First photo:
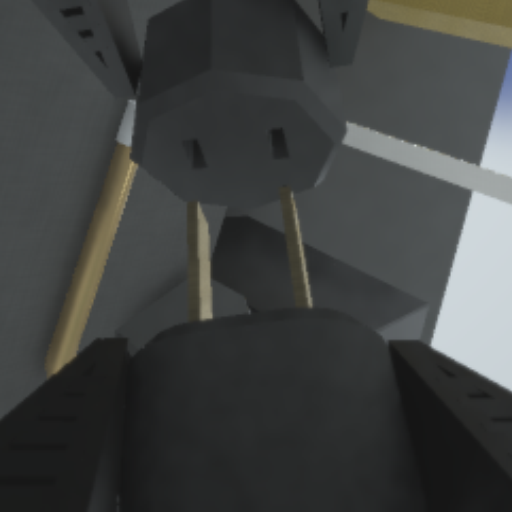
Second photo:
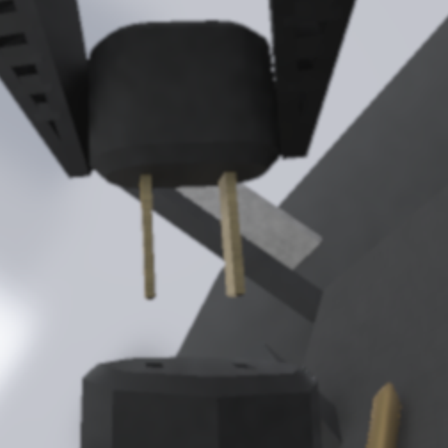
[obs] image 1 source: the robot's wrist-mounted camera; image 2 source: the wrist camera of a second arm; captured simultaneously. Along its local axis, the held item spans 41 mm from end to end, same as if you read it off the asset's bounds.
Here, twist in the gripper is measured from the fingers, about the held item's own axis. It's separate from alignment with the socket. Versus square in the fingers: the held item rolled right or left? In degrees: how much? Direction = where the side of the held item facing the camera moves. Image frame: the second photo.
16° right

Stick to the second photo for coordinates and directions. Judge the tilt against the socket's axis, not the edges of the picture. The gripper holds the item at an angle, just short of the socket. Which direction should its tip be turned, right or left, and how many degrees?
Left, 3 degrees

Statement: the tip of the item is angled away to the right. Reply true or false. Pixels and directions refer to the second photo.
true

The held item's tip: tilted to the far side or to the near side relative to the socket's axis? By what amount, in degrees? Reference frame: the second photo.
1° to the far side
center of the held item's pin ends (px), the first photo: (242, 205)
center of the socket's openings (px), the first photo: (235, 149)
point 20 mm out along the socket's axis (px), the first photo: (239, 279)
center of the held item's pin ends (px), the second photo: (193, 298)
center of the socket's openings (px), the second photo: (198, 365)
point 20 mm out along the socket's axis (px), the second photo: (196, 226)
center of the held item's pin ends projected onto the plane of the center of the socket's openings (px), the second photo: (194, 365)
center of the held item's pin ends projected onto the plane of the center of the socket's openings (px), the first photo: (240, 149)
